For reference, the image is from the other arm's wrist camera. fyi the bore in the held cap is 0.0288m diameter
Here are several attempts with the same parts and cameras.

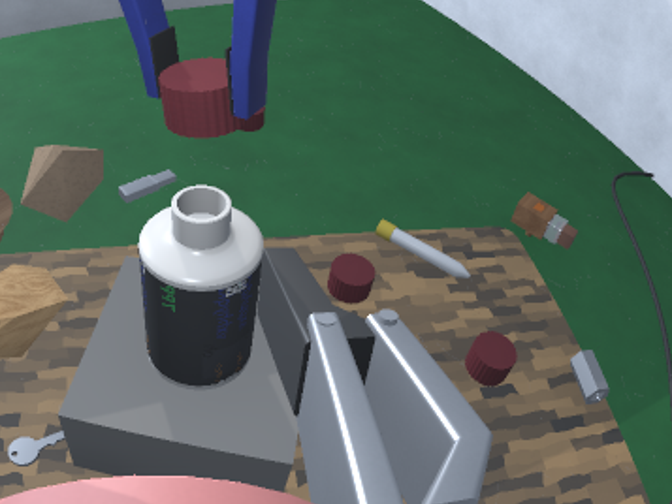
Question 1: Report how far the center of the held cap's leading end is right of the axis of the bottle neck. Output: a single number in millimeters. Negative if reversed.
2.0
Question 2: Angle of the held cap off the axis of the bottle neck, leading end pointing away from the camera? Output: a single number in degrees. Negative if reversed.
-4
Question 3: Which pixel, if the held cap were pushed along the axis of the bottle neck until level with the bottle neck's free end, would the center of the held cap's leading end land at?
(206, 199)

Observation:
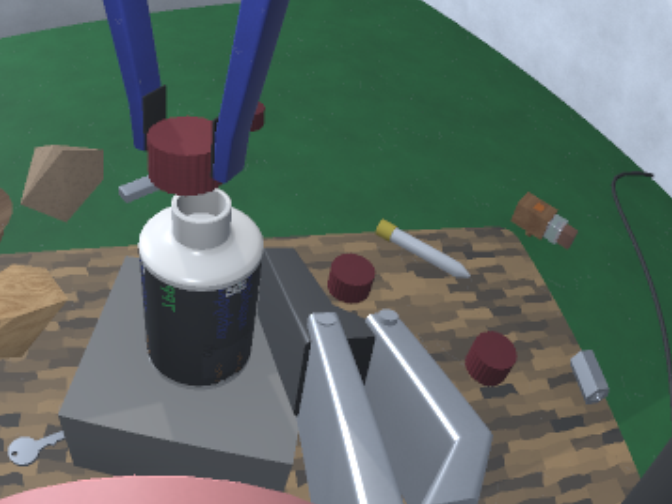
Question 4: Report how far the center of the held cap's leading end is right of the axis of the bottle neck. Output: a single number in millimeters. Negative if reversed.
-6.5
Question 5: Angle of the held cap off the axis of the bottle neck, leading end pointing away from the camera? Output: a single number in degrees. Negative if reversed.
-3
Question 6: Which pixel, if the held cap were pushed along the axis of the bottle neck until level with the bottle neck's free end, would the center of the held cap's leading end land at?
(187, 195)

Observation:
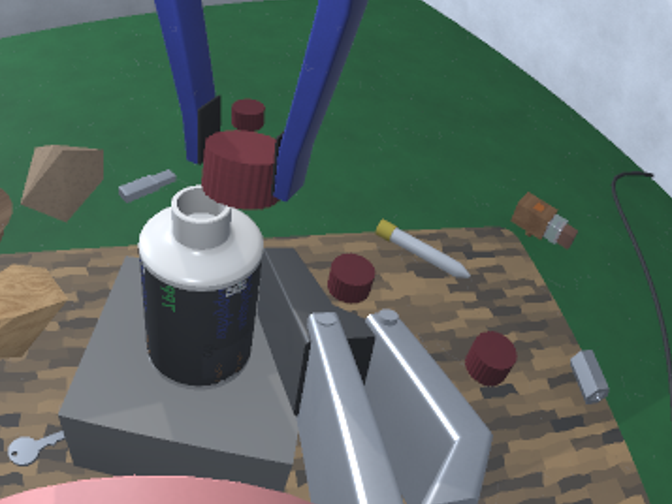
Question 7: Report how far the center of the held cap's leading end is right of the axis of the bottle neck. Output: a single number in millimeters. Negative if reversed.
17.4
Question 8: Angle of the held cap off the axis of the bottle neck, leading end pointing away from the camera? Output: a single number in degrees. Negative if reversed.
-10
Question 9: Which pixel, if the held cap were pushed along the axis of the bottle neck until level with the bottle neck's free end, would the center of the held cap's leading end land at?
(239, 216)
